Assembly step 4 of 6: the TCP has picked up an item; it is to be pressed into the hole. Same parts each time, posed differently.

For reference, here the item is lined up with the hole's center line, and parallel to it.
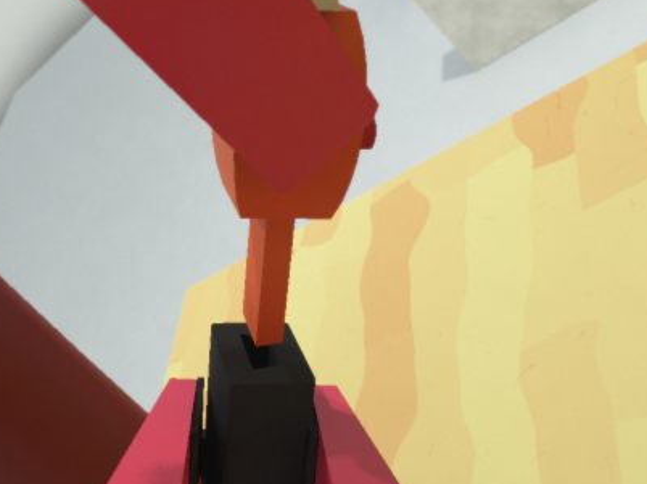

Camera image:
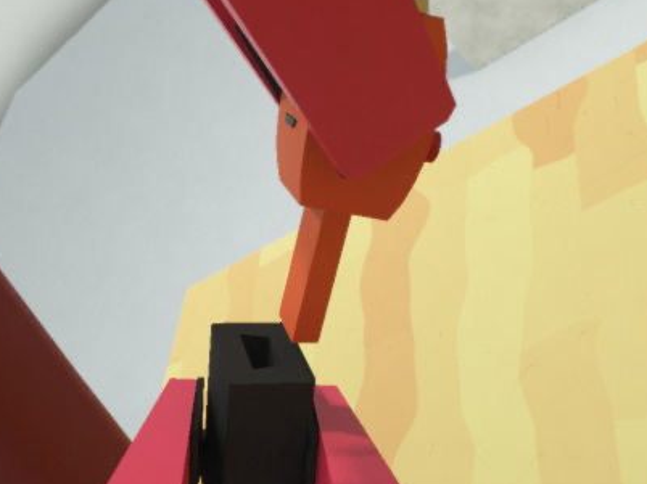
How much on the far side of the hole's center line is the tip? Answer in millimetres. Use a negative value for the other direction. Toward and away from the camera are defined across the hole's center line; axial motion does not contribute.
-0.1

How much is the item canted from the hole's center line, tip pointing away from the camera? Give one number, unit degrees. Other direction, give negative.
-6

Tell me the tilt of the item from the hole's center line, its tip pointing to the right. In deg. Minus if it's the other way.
-7

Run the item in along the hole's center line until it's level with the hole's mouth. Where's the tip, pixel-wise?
(295, 354)

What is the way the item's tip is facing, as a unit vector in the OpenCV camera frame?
[-0.20, 0.91, 0.38]
